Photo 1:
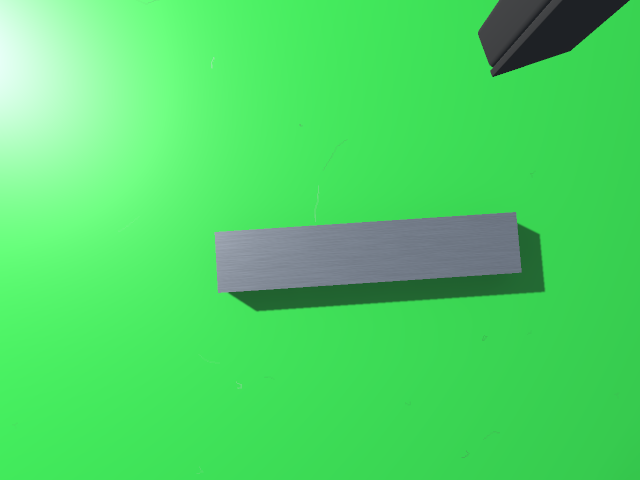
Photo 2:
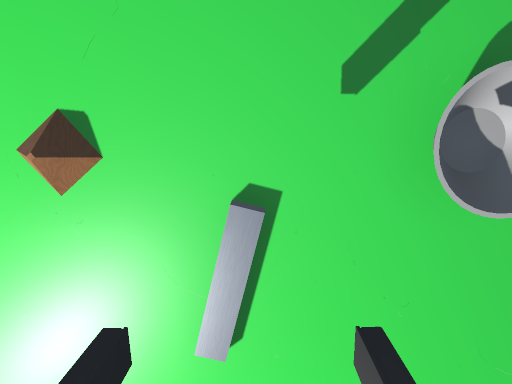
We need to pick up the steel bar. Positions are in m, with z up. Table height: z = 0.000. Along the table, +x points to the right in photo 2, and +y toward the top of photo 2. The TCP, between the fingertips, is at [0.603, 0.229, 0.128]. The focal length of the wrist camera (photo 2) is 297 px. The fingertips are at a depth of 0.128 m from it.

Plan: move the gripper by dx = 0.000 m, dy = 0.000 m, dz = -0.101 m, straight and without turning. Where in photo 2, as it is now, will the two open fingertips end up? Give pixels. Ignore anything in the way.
[187, 252] and [313, 251]

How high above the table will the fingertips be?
0.027 m

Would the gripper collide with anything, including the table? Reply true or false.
false

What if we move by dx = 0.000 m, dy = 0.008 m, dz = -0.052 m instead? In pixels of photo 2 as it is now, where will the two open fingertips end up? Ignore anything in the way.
[166, 273] and [328, 271]
